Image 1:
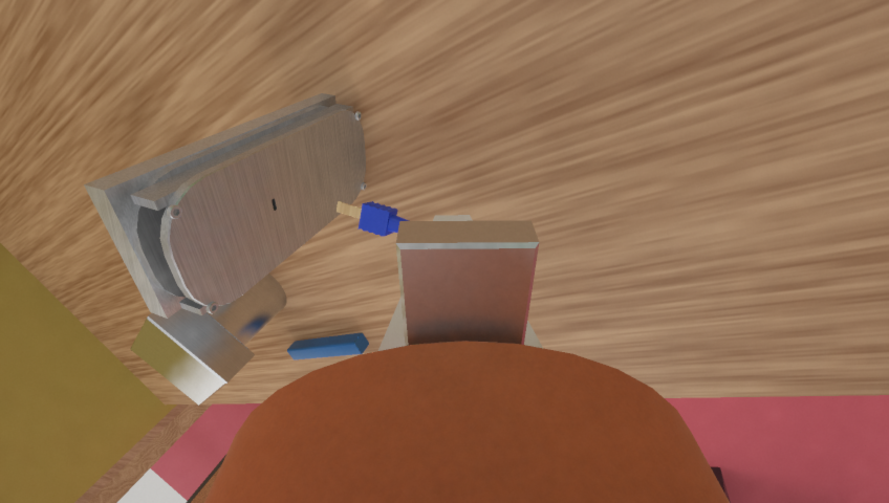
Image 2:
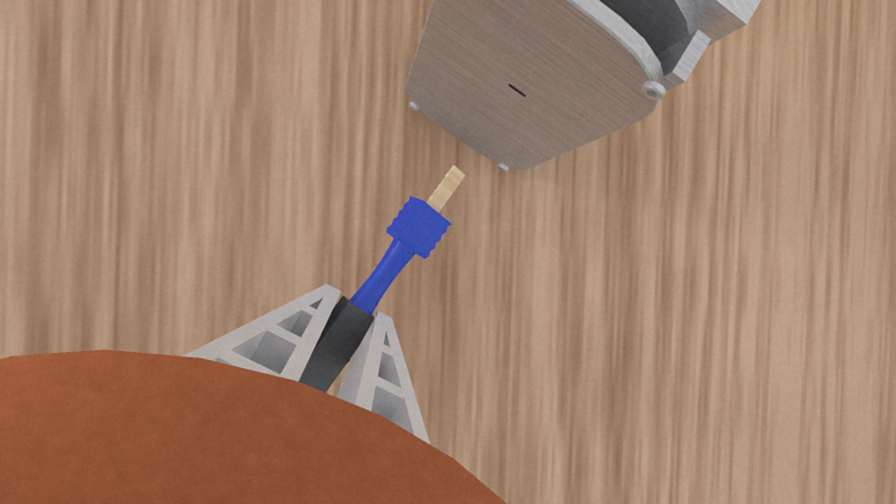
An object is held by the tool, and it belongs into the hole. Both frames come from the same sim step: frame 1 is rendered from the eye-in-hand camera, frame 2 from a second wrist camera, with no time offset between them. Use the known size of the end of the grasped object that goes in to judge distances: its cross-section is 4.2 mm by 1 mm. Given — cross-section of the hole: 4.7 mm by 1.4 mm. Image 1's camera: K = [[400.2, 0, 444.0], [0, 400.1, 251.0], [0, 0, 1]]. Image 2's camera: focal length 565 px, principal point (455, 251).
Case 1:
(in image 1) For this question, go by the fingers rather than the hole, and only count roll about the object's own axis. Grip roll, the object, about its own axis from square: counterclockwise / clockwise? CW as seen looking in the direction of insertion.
Clockwise
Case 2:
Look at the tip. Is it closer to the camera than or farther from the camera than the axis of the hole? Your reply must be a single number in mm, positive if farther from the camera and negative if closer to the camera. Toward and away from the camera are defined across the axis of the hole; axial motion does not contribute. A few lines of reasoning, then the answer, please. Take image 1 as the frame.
Image 1: tip at (337, 206), hole at (274, 204)
Image 2: tip at (459, 170), hole at (517, 90)
Let g be the gap along the axis, d the offset away from image 1's camera, and s the offset downward in image 1
s ≈ -5.2 mm
In image 1 it looks 22.2 mm out along the axis: 0.78 g + 0.63 d + 0.01 s = 22.2
In image 2 it looks -1.5 mm across the axis (right is positive): -0.66 d - 0.76 s = -1.5
Solving: g = 21.9 mm, d = 8.3 mm
So: 8.3
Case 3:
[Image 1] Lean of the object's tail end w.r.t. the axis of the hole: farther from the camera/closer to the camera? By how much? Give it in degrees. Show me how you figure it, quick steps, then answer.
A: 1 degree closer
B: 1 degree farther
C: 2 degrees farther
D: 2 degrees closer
If it were straight, the object would be seen about 59° from end-on
It's seen about 61° from end-on
Its tail end leans 61 - 59 = 2° farther from the camera, so its tip points closer to the camera
So: C
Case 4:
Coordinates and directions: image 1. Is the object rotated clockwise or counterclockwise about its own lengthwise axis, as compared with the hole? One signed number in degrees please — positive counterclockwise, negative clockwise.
-21
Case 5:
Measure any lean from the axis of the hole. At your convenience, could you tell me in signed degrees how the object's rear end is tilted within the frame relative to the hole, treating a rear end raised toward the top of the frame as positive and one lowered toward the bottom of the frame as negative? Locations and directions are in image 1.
-3°
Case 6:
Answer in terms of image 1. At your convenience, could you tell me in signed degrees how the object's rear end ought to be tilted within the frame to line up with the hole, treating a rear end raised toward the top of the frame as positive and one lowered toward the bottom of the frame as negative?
+3°
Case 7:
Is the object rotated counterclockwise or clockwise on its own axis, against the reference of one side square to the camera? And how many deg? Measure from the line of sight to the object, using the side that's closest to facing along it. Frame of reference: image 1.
Can't tell exactly from this view: somewhere between 6 degrees counterclockwise and 39 degrees counterclockwise. I'd look again from closer, or from another side.
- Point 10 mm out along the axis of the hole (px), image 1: (296, 210)
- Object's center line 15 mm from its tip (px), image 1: (371, 216)
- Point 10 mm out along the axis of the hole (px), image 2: (495, 125)
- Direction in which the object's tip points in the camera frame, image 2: [0.58, -0.81, 0.10]
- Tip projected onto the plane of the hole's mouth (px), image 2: (504, 99)
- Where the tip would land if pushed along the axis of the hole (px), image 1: (290, 195)
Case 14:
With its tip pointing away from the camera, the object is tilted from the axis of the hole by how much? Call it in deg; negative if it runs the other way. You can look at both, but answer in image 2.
0
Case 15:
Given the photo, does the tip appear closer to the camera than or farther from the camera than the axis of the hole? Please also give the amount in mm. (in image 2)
9.7 mm farther
